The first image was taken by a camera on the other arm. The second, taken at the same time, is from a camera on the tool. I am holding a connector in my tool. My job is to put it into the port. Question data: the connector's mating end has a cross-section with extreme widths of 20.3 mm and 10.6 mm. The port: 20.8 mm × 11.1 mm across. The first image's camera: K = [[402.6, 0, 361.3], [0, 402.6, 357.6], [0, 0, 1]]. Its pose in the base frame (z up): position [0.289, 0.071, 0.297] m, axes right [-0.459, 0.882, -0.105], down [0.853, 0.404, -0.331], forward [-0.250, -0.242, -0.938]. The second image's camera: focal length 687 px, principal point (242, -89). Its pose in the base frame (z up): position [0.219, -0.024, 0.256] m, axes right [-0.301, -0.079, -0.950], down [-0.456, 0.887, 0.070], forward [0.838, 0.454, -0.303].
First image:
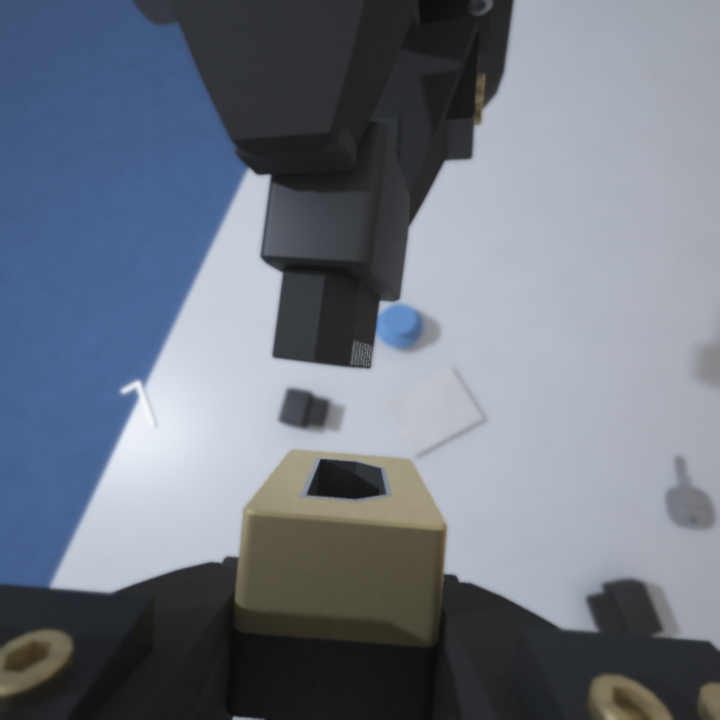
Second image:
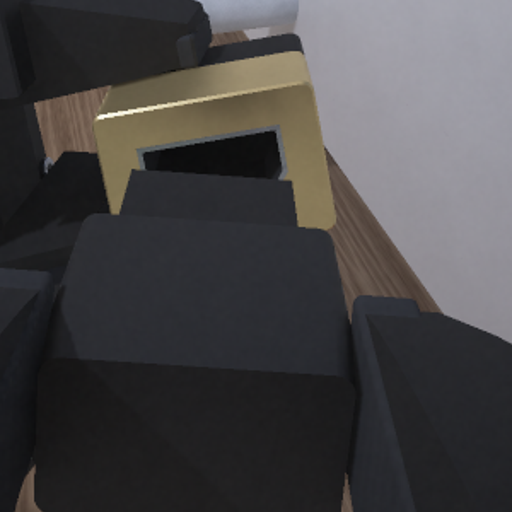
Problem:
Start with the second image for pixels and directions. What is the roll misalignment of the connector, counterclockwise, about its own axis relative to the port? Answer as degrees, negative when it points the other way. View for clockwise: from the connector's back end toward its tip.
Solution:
-14.8
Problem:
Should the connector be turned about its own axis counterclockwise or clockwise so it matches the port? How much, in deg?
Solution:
Counterclockwise, 14.8°
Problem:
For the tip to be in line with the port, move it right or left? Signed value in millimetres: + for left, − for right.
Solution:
-0.5
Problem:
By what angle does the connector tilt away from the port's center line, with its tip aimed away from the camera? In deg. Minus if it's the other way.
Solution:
-2.4
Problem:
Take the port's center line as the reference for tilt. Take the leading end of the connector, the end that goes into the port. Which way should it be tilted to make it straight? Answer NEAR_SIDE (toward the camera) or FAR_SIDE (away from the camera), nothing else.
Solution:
FAR_SIDE
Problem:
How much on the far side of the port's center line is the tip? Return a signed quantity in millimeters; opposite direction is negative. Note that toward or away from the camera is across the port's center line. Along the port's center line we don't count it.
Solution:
-4.6
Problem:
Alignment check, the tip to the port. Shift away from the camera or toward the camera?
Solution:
Away
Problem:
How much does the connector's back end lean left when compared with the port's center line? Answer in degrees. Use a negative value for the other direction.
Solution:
-0.3
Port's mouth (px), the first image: (348, 477)
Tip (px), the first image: (329, 364)
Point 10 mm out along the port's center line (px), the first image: (354, 414)
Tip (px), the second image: (209, 211)
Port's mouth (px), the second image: (215, 174)
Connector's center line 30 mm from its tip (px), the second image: (194, 425)
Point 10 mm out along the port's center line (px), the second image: (212, 211)
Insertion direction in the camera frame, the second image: [0.00, -0.13, 0.99]
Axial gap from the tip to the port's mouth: 17.7 mm
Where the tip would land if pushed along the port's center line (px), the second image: (214, 146)
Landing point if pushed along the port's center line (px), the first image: (320, 473)
